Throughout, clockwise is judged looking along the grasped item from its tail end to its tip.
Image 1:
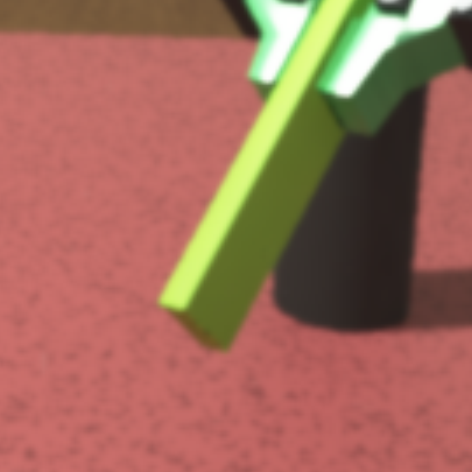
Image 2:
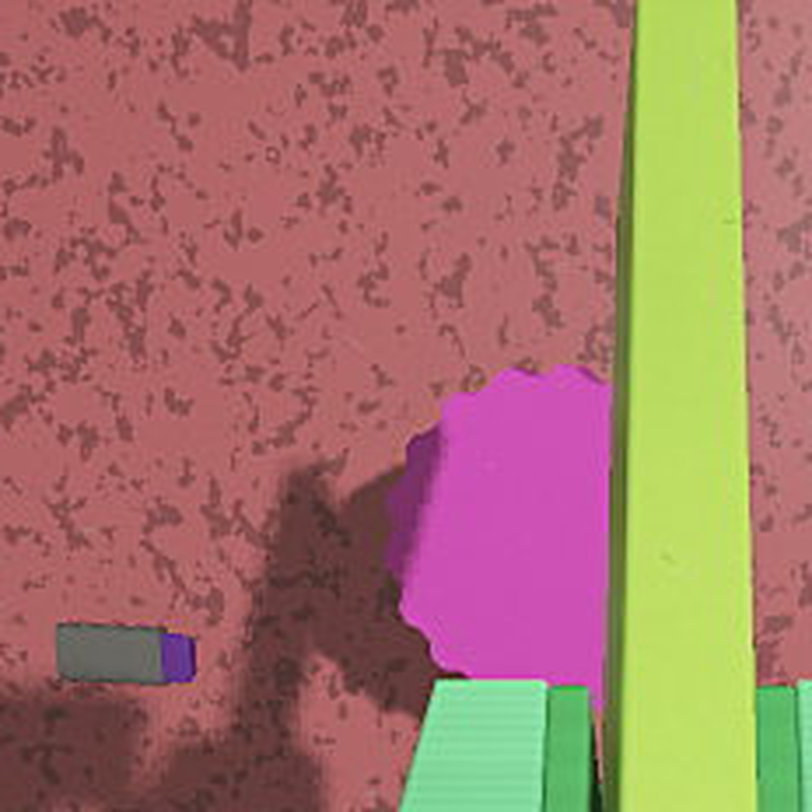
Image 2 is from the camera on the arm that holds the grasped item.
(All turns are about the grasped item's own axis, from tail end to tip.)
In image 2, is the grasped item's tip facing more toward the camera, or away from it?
away
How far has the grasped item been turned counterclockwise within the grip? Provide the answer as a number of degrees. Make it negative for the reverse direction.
-6
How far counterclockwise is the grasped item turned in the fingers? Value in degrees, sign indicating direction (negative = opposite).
-6
